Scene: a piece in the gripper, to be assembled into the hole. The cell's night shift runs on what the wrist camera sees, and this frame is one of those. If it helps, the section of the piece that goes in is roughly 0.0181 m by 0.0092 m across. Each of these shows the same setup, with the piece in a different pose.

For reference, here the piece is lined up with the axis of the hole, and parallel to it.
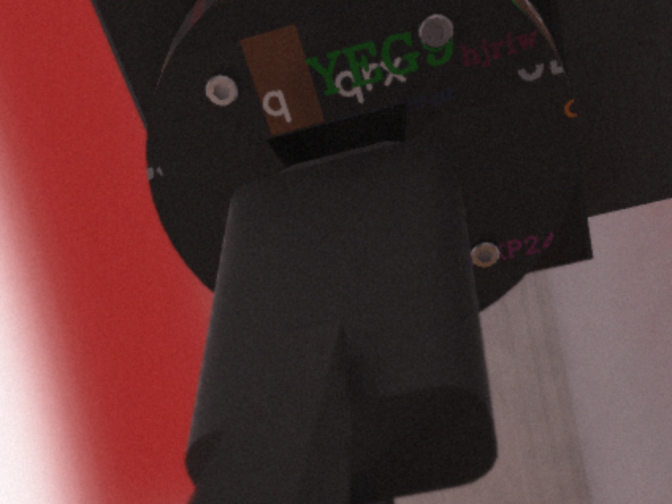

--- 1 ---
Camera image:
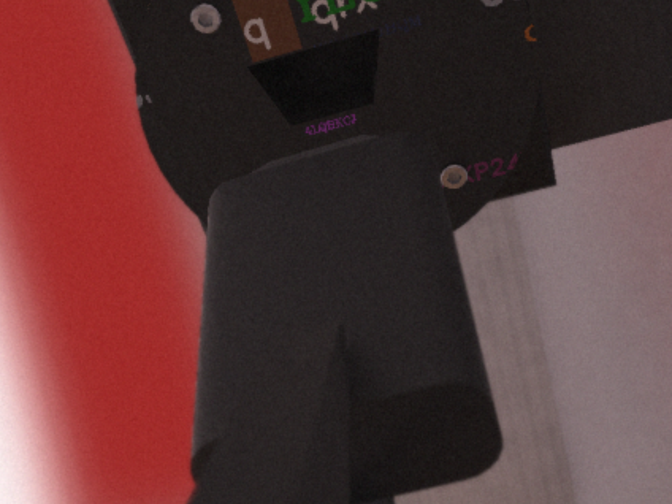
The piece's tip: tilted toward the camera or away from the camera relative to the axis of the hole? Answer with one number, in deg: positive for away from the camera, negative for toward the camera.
-1
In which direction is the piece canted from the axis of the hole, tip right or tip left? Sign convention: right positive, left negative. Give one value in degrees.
-3
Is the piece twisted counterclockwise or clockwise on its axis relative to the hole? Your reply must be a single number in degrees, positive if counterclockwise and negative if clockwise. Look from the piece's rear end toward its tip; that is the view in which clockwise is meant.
0
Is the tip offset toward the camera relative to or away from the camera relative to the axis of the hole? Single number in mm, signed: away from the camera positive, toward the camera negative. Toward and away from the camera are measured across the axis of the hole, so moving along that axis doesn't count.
2
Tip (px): (322, 169)
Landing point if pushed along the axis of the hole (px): (323, 97)
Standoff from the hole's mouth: 22 mm

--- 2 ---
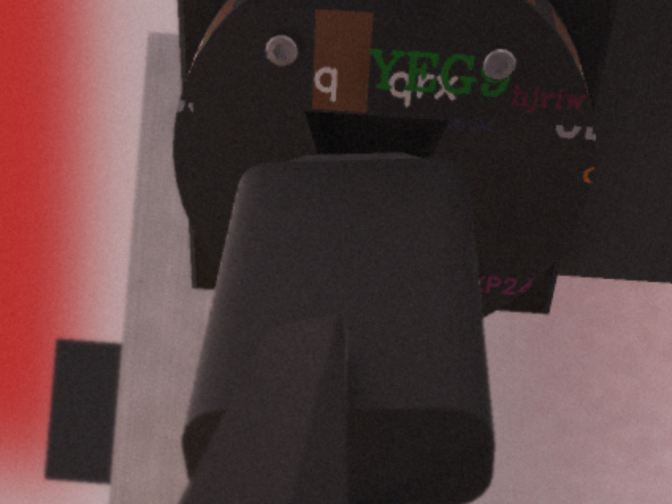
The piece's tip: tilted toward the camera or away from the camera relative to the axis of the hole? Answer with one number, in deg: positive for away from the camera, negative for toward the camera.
0
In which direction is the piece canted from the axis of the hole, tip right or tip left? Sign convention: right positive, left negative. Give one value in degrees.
-1
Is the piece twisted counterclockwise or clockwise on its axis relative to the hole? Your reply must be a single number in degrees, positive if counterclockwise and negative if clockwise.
5
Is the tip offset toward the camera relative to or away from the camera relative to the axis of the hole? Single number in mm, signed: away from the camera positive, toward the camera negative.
-1
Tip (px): (355, 175)
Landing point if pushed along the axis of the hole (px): (358, 145)
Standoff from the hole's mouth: 9 mm

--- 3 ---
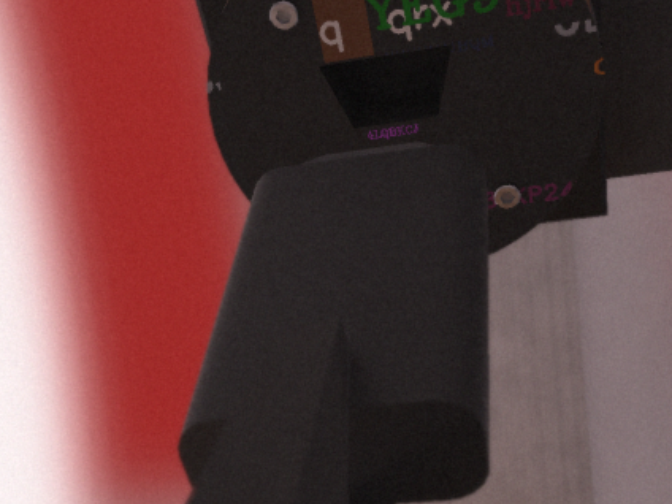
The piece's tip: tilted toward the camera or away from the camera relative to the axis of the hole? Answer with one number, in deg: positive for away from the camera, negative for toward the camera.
0
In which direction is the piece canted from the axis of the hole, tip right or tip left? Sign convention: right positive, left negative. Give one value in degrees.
0
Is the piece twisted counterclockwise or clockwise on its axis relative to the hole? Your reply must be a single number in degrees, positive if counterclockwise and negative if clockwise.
0
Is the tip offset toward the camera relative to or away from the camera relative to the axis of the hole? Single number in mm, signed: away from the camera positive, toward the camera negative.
0
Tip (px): (374, 170)
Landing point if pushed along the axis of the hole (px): (386, 88)
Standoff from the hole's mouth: 25 mm

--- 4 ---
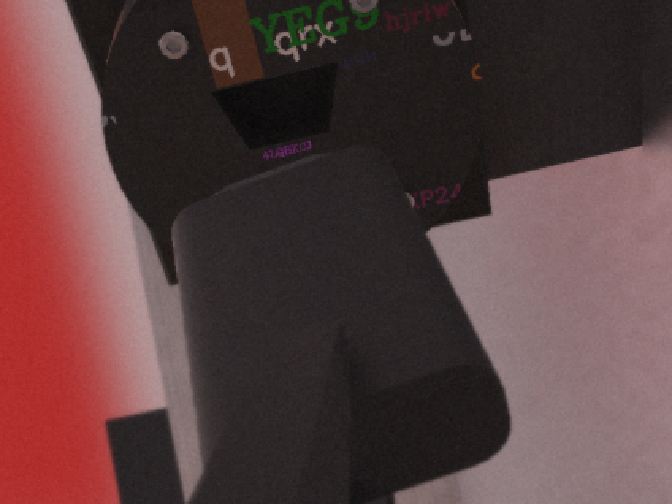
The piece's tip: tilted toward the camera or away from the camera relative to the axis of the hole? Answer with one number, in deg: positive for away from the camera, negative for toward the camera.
1
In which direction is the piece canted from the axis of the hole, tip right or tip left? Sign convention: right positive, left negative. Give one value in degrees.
-6
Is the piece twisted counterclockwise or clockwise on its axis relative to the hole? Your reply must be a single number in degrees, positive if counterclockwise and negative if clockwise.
4
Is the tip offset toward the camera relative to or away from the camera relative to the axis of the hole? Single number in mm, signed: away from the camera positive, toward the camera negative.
-1
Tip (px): (278, 190)
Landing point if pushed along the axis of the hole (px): (271, 104)
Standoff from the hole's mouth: 28 mm

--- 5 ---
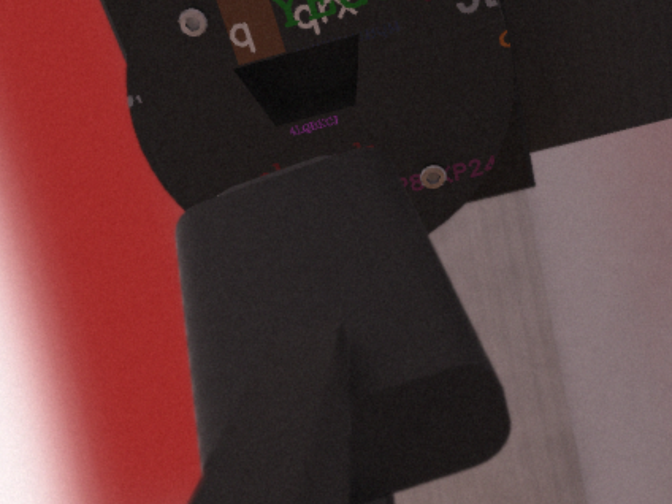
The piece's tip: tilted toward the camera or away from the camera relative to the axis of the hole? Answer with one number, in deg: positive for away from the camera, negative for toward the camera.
4
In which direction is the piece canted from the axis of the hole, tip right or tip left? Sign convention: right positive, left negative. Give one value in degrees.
-10
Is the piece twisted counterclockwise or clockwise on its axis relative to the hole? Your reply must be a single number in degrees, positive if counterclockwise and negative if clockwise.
0
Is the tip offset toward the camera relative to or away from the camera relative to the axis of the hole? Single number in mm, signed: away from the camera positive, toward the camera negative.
3
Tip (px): (282, 192)
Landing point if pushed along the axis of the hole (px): (291, 100)
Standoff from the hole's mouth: 29 mm

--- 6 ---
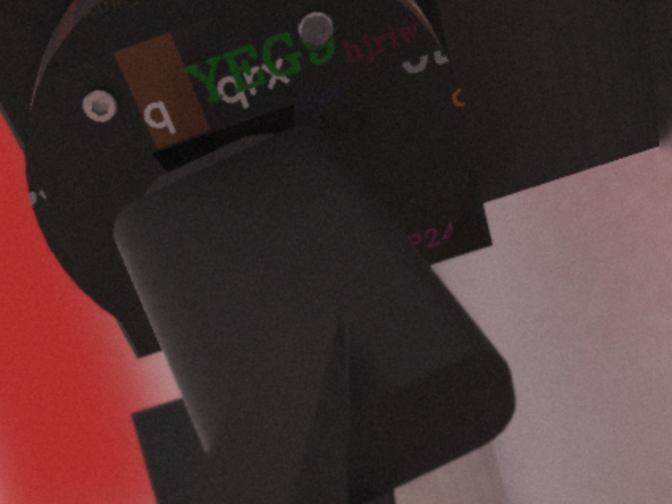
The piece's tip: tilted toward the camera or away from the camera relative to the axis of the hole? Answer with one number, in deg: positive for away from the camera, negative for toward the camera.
-1
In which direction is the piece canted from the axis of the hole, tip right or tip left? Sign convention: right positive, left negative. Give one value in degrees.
-15
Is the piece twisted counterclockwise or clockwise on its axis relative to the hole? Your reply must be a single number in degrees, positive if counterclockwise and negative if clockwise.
-1
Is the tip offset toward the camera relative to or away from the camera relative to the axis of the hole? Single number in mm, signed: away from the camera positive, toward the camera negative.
0
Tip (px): (211, 176)
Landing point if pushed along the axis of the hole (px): (210, 167)
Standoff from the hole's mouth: 3 mm

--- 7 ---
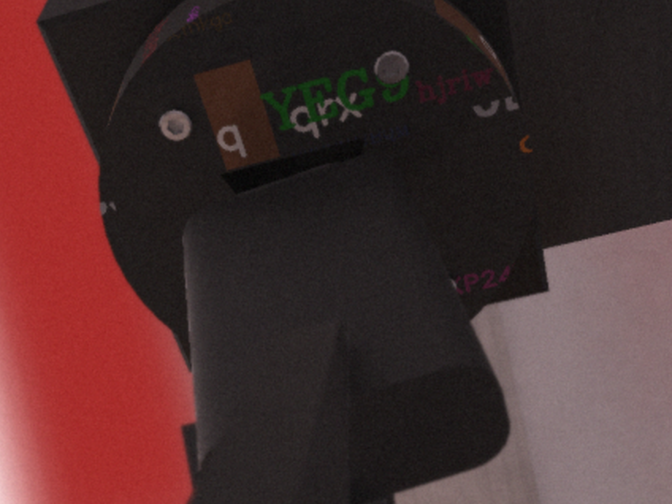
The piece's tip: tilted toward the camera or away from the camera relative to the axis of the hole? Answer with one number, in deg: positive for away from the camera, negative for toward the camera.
3
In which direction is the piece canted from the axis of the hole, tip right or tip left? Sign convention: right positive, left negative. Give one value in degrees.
-7
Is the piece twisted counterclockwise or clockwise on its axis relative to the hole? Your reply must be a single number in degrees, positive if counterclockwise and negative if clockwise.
1
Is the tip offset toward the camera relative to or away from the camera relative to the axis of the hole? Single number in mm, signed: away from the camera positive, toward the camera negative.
1
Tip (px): (289, 199)
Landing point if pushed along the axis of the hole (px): (290, 195)
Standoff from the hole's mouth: 1 mm
